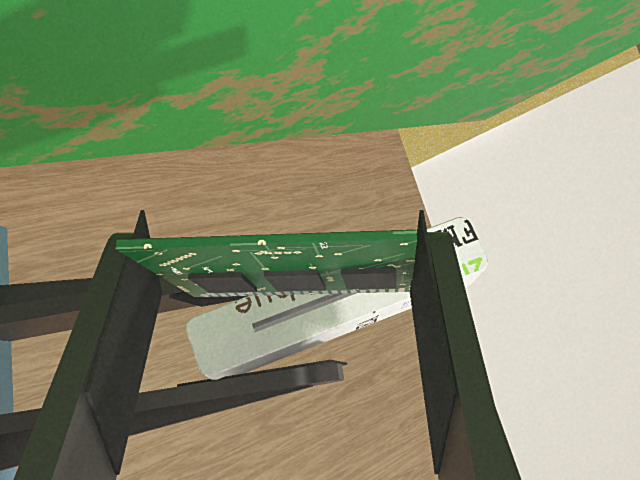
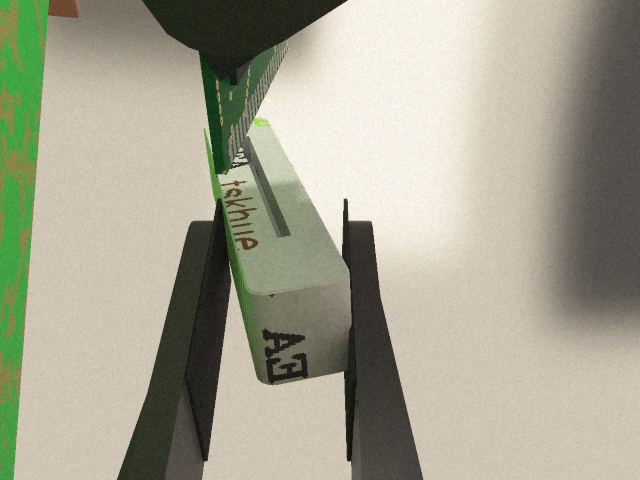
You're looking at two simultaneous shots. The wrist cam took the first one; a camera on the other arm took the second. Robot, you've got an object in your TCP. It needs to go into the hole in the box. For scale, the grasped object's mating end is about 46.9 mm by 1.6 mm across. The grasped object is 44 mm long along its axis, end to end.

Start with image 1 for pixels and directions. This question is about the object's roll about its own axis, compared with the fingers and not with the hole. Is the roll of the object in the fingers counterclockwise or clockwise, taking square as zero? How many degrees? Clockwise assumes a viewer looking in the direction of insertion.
0°
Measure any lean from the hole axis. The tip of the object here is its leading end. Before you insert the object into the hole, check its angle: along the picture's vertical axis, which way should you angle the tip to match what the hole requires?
Down
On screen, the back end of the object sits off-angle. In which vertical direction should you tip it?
Up
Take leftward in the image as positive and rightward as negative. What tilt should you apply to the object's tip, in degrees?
6°
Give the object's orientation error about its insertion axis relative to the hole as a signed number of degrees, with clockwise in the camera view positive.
21°
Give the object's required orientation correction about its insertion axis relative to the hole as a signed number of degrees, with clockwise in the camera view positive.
-21°
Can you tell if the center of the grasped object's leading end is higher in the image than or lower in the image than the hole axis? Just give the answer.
Lower
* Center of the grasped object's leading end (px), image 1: (301,291)
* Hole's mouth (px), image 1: (345,292)
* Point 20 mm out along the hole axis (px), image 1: (349,272)
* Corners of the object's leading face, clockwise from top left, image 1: (196,290), (408,284), (408,292), (196,297)
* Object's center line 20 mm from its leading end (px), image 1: (286,271)
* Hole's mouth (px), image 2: (260,178)
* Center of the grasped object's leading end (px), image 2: (258,101)
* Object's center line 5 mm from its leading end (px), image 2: (255,71)
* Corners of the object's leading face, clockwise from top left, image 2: (279,50), (287,50), (228,174), (216,173)
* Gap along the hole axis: 17.9 mm
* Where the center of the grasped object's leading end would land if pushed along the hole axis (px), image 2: (268,203)
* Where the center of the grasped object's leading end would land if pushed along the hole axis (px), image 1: (302,307)
